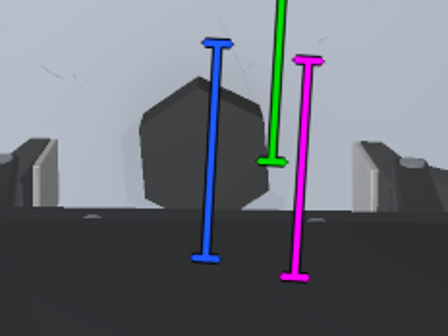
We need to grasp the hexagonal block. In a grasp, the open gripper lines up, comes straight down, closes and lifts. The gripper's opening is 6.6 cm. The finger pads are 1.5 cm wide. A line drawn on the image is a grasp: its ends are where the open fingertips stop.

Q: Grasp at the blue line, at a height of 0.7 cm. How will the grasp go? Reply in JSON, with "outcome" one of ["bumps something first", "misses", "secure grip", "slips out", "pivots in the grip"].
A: {"outcome": "secure grip"}
